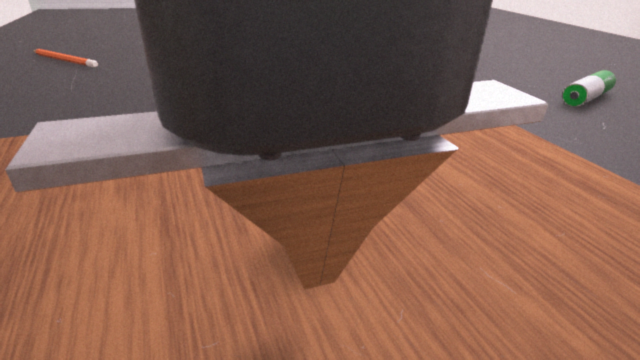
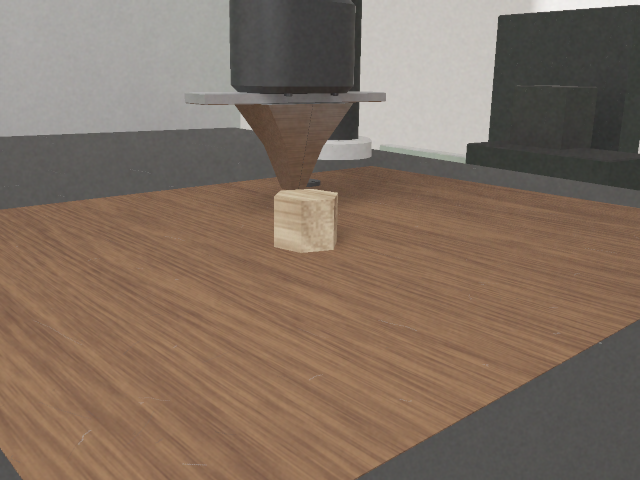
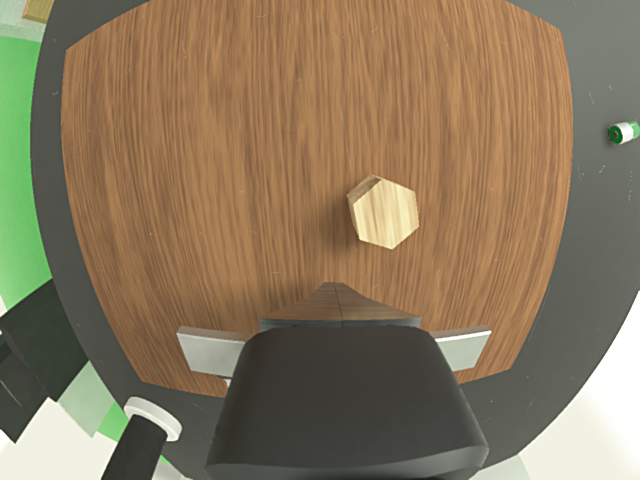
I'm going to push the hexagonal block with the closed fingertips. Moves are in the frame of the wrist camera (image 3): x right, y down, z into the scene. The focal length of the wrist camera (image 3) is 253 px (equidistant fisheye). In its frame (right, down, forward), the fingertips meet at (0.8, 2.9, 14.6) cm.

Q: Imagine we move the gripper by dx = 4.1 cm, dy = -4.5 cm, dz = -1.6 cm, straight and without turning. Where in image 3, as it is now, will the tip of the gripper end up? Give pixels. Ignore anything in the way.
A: (409, 211)

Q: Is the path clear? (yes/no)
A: no
